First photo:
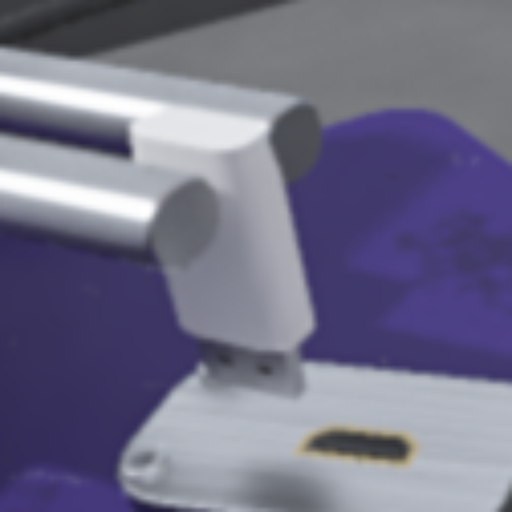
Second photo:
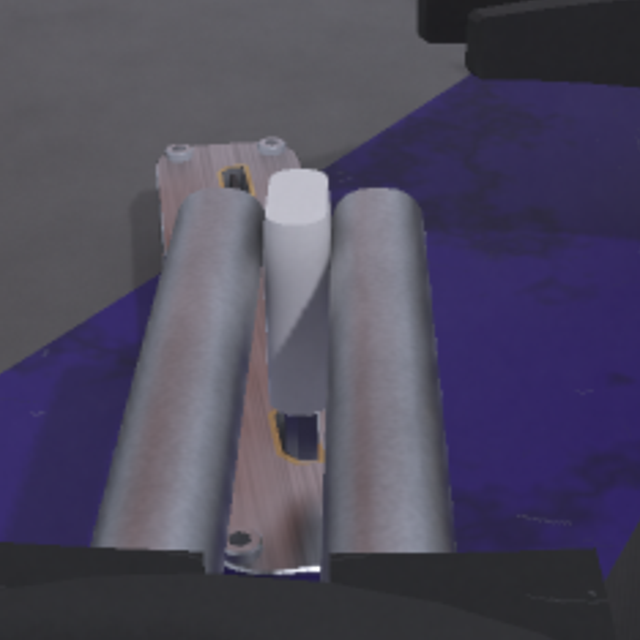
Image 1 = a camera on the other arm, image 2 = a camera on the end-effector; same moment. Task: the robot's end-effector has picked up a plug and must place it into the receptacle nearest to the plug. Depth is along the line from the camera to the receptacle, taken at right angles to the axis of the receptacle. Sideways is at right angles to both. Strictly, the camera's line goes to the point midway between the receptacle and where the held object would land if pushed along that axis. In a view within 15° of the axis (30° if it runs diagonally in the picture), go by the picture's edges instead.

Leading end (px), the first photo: (262, 381)
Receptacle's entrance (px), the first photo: (360, 444)
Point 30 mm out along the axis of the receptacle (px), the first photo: (319, 257)
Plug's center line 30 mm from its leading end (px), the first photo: (211, 184)
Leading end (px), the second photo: (303, 432)
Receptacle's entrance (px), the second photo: (294, 432)
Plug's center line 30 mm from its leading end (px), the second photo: (298, 247)
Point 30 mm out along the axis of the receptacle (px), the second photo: (290, 261)
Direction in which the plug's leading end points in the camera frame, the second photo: [0.01, 0.94, 0.34]
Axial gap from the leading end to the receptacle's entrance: 8.9 mm
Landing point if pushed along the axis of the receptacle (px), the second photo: (305, 481)
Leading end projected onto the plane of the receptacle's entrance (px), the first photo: (275, 433)
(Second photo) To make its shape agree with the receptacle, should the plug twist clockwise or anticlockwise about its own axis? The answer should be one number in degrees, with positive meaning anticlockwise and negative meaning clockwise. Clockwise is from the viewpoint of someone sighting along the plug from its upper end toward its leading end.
10
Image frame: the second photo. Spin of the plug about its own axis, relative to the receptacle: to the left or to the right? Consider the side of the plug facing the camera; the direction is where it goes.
Left
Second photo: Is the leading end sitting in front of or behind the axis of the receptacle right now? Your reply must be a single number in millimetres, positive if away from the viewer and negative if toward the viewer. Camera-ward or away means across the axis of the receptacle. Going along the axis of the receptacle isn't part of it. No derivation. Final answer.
-12.4
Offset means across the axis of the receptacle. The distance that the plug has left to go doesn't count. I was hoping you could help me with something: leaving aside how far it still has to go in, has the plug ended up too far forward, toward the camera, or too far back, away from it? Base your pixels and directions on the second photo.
forward
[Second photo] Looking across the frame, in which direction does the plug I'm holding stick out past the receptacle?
To the right.
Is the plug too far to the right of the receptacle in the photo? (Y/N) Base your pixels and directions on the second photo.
Y
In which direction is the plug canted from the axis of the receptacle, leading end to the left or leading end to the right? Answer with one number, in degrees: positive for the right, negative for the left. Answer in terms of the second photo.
0
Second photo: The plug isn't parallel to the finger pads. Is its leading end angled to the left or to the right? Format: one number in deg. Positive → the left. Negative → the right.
0
